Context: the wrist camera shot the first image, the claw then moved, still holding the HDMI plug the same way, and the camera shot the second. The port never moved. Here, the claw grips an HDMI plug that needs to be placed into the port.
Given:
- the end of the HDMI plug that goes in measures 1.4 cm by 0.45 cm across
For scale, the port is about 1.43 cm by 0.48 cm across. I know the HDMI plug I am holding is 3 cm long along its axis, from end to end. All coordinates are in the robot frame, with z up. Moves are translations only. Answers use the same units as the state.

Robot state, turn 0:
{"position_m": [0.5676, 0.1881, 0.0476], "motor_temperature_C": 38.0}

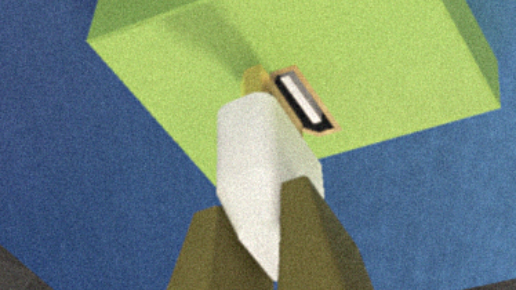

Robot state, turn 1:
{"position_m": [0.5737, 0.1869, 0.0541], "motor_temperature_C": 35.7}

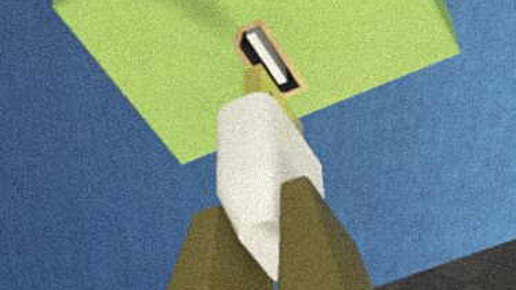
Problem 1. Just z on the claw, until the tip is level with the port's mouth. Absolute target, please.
[0.5737, 0.1869, 0.0452]

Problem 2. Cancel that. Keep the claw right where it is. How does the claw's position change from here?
[0.0000, 0.0000, 0.0000]
